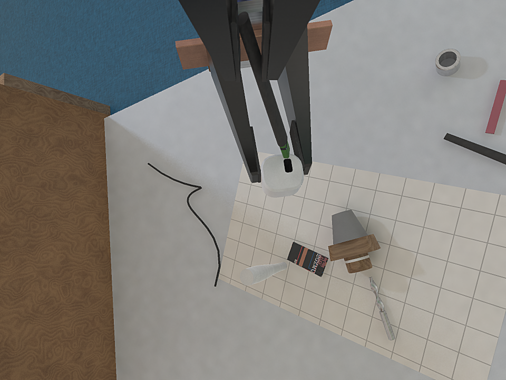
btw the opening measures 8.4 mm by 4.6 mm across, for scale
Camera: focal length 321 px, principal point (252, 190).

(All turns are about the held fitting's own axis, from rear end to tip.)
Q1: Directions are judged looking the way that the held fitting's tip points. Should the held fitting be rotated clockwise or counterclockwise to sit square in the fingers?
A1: counterclockwise

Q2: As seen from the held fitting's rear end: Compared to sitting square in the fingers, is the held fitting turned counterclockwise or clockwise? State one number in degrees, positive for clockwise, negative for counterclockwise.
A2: 8

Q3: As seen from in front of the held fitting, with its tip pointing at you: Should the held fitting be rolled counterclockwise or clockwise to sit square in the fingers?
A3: clockwise

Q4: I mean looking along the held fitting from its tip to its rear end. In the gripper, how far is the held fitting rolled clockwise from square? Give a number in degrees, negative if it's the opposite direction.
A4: -8
